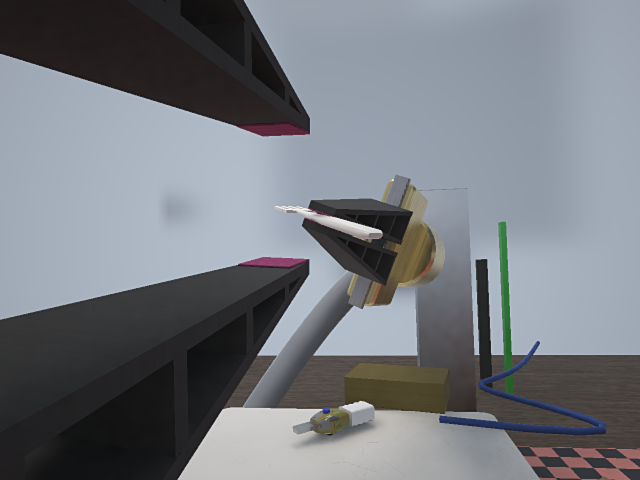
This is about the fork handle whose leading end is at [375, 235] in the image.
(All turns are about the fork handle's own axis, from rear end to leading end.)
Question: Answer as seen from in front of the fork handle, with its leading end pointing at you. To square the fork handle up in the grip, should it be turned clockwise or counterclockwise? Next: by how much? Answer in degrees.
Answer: clockwise, 19 deg

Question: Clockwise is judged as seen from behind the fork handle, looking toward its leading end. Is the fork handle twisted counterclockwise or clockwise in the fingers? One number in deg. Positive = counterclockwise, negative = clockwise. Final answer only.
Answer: -19

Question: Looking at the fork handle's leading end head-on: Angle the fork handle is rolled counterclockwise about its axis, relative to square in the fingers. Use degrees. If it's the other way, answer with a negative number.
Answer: 19

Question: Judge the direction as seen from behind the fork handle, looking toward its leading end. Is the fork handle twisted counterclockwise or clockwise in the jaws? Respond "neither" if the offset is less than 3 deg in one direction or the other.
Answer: clockwise
